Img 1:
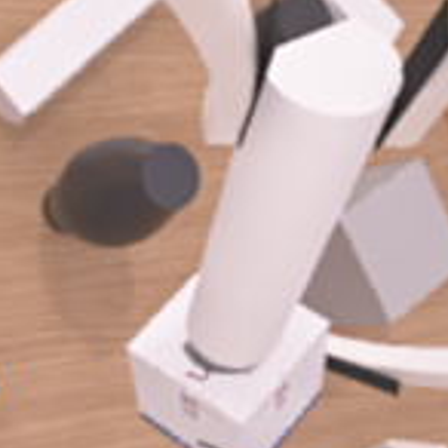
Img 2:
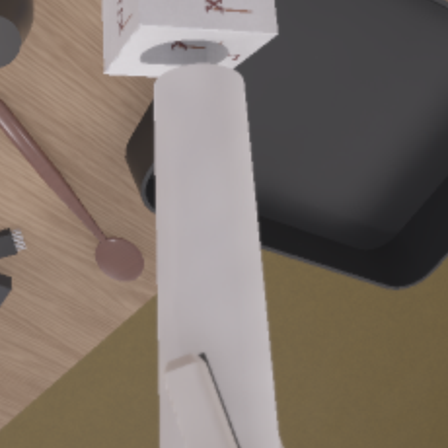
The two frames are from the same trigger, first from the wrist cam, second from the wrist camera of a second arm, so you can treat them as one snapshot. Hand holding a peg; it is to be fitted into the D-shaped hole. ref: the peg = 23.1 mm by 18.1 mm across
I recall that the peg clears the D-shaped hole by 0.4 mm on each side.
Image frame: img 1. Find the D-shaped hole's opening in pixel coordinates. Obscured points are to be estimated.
(227, 333)
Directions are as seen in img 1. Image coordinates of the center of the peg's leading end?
(232, 325)
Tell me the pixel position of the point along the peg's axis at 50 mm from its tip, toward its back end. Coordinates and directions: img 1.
(282, 194)
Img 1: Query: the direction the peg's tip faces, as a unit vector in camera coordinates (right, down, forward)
[-0.07, 0.49, 0.87]
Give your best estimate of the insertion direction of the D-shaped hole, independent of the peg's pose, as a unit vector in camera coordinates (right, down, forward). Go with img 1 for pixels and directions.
[0.13, 0.53, 0.84]
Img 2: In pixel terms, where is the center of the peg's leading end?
(198, 86)
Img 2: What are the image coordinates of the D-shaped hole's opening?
(183, 56)
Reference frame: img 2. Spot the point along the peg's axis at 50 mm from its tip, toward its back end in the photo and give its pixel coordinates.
(209, 279)
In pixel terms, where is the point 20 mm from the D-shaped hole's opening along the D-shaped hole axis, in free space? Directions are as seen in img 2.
(188, 127)
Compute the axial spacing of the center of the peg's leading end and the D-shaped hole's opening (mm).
10 mm
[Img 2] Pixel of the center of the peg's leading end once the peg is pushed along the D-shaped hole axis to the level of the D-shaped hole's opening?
(195, 52)
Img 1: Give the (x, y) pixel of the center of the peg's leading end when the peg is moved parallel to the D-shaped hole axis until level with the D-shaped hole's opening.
(233, 346)
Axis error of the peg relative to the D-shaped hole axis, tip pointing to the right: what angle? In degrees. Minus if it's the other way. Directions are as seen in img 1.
-12
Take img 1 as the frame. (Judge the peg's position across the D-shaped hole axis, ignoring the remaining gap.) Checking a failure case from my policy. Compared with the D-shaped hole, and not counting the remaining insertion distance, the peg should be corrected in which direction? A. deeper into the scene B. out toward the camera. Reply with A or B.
A
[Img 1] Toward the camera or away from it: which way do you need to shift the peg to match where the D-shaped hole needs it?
Away
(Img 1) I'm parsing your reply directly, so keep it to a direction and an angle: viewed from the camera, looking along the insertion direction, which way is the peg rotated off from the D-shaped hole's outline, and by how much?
clockwise 18°
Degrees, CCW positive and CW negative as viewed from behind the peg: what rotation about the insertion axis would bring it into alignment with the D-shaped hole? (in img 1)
18°
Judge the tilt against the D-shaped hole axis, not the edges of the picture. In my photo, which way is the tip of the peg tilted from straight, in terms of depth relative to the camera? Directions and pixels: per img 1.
Away from the camera
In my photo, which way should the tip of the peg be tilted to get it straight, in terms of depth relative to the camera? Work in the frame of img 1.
Toward the camera
